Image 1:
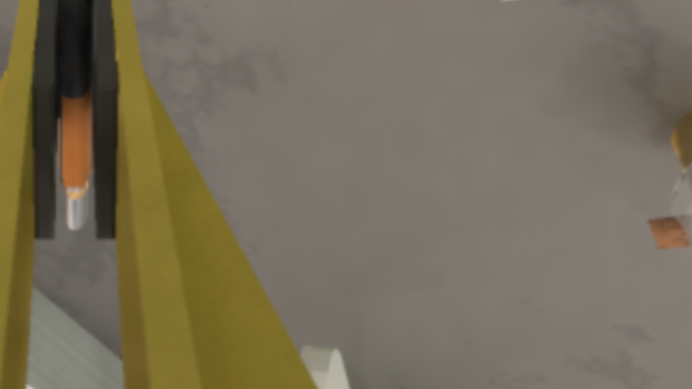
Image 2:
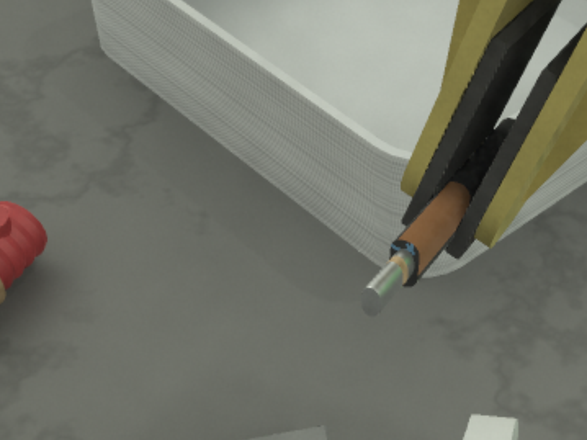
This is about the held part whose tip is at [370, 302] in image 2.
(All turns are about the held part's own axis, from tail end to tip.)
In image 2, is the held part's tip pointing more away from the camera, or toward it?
Toward
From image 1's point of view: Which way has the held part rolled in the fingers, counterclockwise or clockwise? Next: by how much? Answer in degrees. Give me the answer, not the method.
Clockwise, 17°
